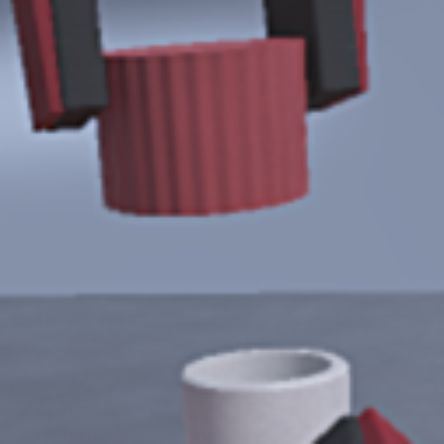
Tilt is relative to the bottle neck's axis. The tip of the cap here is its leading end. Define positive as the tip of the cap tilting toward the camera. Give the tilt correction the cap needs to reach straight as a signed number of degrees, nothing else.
5

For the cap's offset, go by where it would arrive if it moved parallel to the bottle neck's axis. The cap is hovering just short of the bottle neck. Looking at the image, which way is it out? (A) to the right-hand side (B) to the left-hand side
B

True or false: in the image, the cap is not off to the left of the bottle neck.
False
